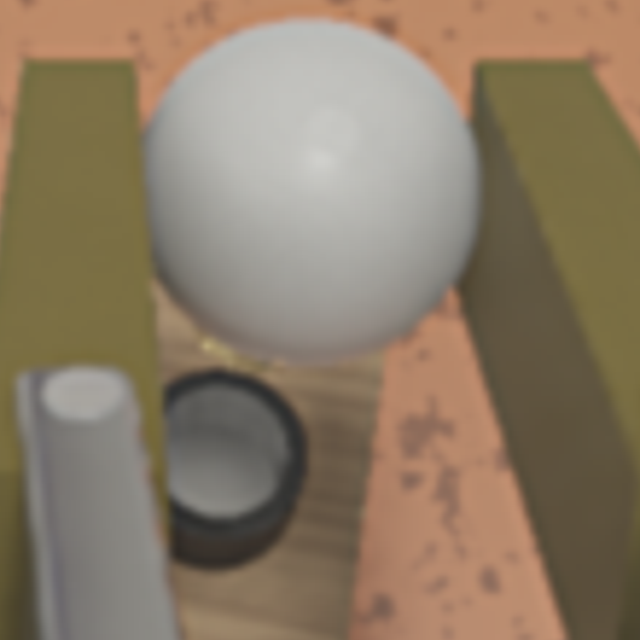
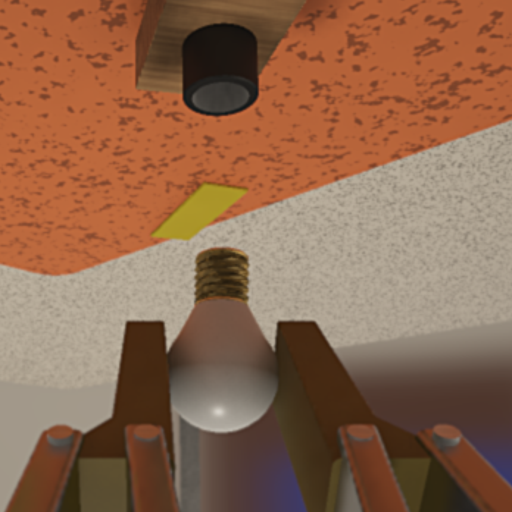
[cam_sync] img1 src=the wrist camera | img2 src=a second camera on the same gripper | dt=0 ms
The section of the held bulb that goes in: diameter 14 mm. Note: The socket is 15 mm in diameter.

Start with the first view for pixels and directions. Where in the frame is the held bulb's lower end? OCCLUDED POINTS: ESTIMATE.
(256, 302)
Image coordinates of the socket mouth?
(220, 450)
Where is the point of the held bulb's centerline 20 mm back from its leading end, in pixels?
(286, 235)
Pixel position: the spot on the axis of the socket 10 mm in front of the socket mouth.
(226, 422)
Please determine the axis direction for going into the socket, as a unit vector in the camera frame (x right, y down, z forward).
[0.00, 0.42, 0.91]
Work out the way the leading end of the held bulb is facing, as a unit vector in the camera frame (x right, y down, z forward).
[-0.04, 0.34, 0.94]
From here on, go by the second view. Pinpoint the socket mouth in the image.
(220, 97)
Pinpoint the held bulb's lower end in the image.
(222, 257)
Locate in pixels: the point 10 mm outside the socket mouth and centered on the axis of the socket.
(221, 132)
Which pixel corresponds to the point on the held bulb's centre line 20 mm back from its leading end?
(221, 332)
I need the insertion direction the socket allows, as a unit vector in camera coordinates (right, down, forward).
[0.00, -0.98, 0.18]
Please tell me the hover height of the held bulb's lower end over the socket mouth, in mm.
44.0
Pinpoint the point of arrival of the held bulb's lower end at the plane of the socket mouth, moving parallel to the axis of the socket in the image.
(218, 99)
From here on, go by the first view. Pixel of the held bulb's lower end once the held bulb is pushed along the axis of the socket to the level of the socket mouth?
(224, 445)
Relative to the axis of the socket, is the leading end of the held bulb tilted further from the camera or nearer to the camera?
further
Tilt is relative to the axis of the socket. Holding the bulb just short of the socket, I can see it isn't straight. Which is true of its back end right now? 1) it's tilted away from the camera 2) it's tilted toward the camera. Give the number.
2
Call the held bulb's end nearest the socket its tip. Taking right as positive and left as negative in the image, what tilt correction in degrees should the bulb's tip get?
3.5°
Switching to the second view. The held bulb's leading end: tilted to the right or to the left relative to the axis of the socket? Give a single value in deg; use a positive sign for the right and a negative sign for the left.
1.8
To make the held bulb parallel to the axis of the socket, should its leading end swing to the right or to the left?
left
